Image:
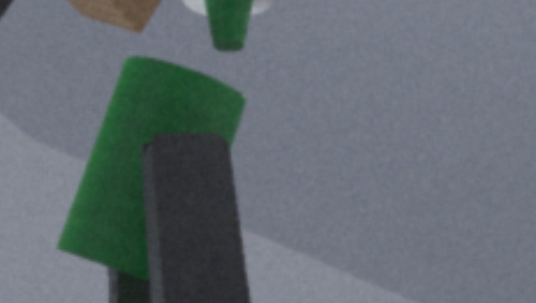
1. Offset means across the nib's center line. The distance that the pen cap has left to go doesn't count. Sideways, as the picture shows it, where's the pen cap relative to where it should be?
Too far left

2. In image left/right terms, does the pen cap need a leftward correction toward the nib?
No

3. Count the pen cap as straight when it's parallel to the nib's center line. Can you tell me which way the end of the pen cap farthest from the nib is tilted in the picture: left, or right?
Left

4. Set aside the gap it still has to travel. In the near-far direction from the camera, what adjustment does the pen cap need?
Move it farther from the camera.

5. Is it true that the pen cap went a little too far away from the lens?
No

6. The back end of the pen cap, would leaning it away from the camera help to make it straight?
No

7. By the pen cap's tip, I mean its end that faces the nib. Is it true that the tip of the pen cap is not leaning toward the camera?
No

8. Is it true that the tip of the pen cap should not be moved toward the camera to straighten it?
Yes
